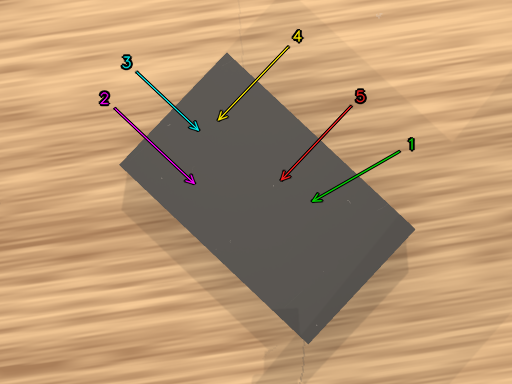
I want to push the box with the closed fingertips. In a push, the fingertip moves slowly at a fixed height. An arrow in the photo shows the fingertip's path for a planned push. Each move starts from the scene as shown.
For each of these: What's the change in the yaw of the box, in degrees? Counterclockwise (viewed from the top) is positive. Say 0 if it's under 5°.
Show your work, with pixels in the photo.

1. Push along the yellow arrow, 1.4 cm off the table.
Center of mass: (266, 198)
Path: (288, 46) to (218, 119)
Looking along the push, its line passes 3.7 cm right of the center of mass.
Pushing on the right turns it counterclockwise.
Answer: 24

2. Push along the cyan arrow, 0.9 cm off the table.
Center of mass: (266, 198)
Path: (136, 72) to (198, 129)
Looking along the push, its line passes 0.1 cm left of the center of mass.
That leaves almost no lever to turn it.
Answer: 0
